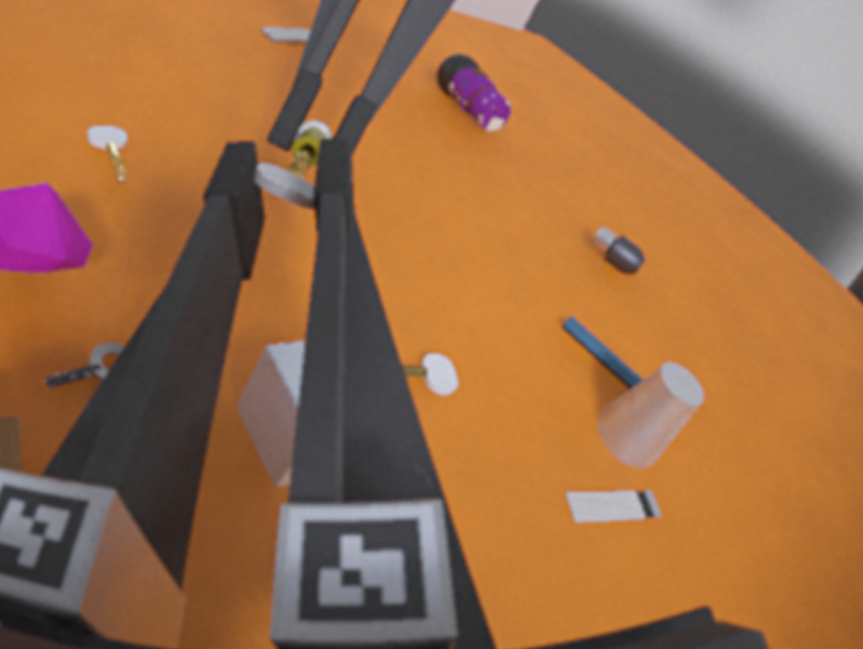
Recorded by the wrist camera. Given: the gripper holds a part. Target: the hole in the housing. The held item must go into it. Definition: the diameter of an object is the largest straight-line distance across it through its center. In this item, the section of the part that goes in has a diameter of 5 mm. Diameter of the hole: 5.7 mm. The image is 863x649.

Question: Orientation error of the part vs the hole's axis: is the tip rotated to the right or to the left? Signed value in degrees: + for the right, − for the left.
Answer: -1
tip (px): (302, 159)
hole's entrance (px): (307, 152)
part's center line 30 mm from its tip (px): (290, 183)
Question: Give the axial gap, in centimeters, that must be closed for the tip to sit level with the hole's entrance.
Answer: Unclear from nearly end-on: roughly 0 to 0.9 cm. A look from the side would settle it.
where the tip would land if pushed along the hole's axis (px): (304, 154)
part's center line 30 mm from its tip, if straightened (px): (289, 184)
